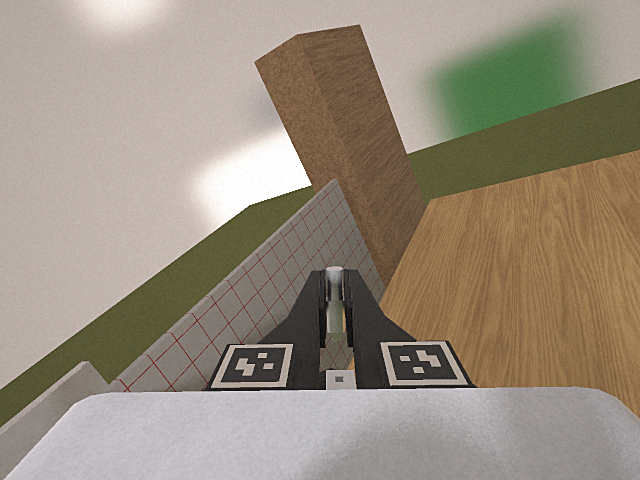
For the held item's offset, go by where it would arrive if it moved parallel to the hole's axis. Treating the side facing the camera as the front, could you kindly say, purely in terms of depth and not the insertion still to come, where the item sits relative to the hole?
In front of it

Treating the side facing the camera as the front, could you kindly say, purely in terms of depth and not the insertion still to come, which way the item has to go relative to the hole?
Toward the back

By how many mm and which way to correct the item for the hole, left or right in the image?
1 mm right
